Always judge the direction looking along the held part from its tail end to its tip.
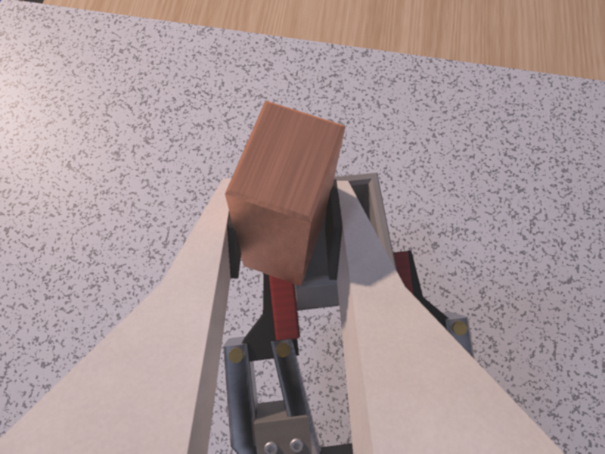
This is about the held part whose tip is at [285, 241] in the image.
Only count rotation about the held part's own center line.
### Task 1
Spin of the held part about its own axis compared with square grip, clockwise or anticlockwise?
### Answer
Clockwise
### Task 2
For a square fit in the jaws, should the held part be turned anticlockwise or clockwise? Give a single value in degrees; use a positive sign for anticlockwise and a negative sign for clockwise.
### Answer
19
